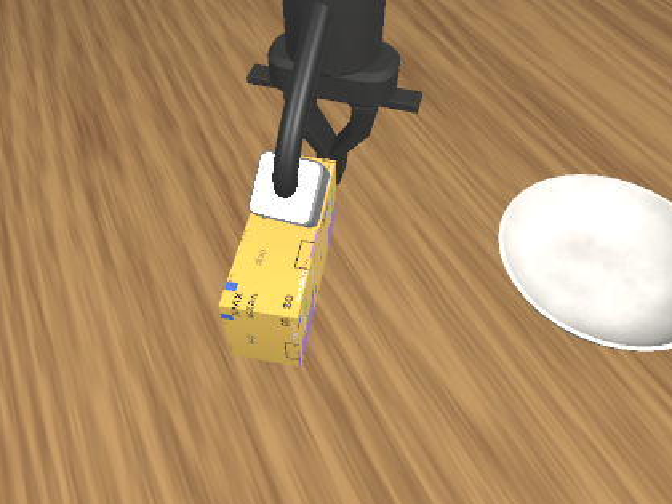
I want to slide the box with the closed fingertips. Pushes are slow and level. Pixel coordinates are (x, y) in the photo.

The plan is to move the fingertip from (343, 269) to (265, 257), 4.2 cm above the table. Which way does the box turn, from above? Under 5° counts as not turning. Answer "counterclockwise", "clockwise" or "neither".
clockwise
